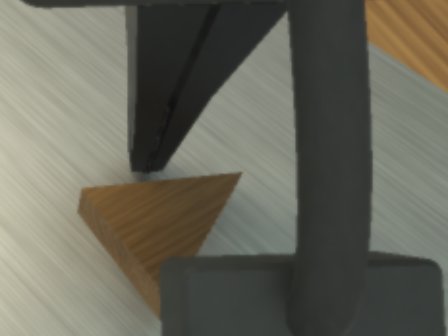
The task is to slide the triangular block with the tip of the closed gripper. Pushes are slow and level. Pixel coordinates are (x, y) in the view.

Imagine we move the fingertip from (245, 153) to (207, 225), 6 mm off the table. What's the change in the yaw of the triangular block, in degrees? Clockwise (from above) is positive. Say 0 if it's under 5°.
35

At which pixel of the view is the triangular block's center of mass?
(160, 229)
